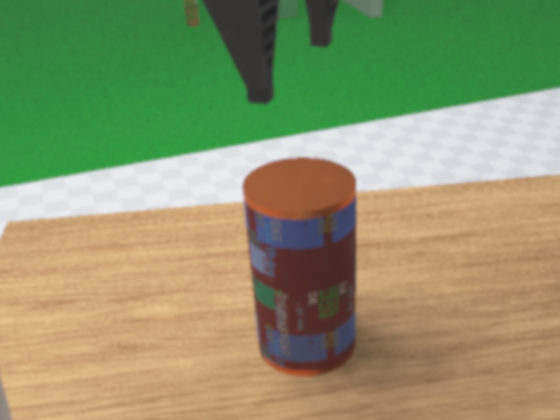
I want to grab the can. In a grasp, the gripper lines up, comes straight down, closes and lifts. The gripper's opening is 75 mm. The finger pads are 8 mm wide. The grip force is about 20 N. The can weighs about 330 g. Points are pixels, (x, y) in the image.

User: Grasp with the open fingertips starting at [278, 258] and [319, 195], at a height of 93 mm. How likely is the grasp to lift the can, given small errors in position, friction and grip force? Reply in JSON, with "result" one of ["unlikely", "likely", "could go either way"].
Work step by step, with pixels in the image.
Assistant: Way in: clear.
The fingers overlap it by 29 mm from their tips.
Width at the pads: 65 mm
Once gripped, the pads press on it head-on.
Weight: about 330 g
Center of mass: [303, 269], 1 mm horizontally from the middle of where it's gripped
The pads can hold that.
Answer: {"result": "likely"}
